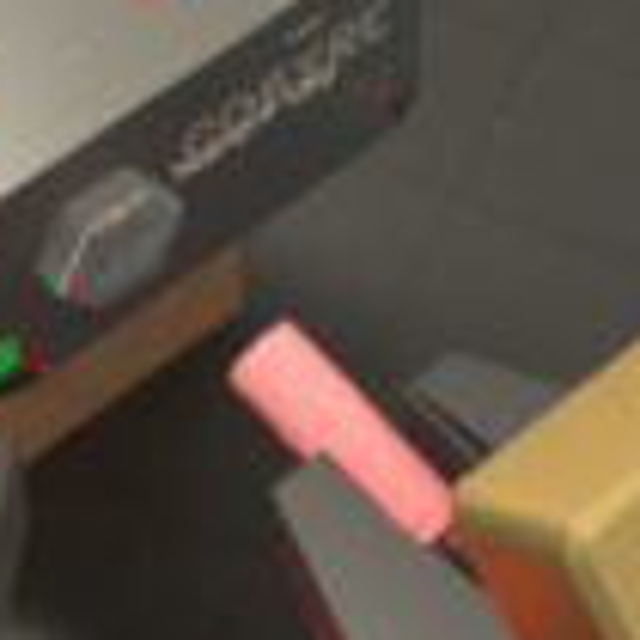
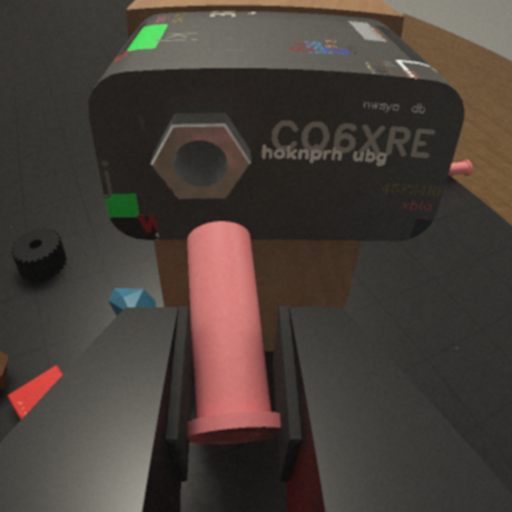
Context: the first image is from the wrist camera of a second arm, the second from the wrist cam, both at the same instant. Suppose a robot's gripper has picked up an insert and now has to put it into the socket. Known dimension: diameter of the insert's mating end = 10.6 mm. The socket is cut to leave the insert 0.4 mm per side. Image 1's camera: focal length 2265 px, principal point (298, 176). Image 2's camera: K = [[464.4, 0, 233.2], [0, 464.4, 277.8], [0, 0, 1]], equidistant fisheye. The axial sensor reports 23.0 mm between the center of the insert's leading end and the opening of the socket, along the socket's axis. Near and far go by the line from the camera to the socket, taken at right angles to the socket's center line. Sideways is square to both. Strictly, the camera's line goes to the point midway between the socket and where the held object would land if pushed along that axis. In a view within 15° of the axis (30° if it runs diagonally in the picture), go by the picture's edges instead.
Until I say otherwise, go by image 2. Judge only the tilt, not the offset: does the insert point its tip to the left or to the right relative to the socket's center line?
left
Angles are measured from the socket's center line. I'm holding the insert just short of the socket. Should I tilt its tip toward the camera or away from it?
Away from the camera.
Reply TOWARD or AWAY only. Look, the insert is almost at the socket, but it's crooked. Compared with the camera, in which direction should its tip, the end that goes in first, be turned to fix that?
AWAY
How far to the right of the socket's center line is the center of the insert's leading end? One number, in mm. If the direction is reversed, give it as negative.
+4.4
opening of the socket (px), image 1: (123, 252)
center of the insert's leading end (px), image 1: (259, 350)
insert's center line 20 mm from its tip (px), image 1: (367, 463)
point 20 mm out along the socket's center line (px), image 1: (218, 350)
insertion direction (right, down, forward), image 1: [-0.64, -0.61, 0.46]
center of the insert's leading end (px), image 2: (218, 239)
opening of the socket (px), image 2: (200, 164)
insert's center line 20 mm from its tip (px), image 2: (228, 352)
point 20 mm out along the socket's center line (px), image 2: (193, 223)
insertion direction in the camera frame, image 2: [0.00, -0.70, 0.71]
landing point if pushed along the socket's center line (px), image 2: (221, 168)
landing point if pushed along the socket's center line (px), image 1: (150, 239)
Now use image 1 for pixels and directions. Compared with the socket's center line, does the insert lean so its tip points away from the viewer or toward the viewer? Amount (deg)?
17.5 degrees toward
